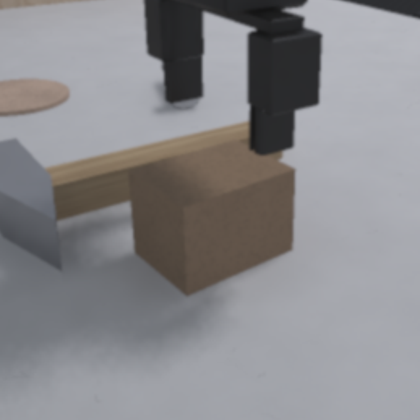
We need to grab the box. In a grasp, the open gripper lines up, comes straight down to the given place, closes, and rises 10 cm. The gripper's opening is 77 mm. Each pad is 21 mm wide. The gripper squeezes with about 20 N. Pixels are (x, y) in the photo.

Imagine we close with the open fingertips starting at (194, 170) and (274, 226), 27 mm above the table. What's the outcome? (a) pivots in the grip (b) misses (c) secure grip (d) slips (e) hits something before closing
c
